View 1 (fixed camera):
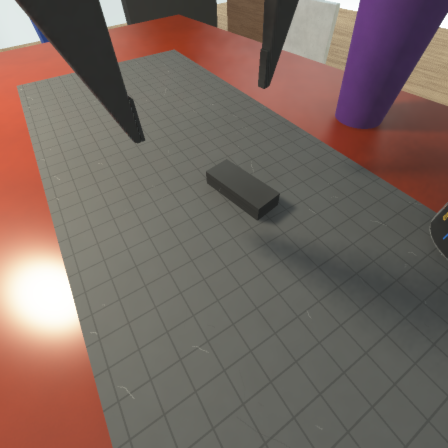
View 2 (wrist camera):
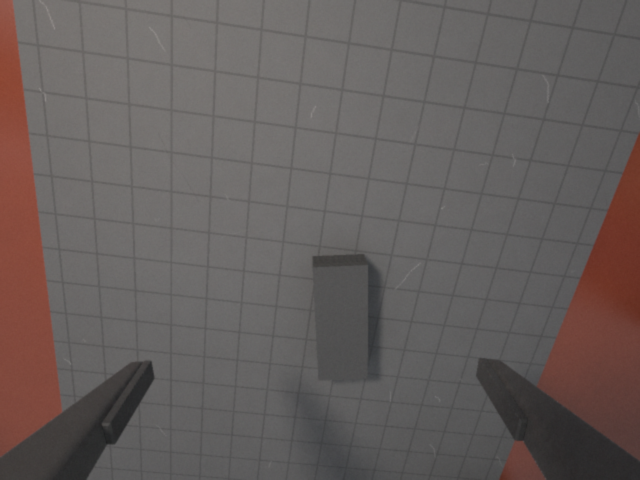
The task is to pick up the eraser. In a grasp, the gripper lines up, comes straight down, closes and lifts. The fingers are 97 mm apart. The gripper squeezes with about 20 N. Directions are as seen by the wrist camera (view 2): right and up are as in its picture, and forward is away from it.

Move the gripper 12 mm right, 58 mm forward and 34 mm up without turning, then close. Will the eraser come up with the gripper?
No.

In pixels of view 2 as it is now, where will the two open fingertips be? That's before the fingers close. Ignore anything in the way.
(238, 250) and (450, 249)

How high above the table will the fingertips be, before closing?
3 mm
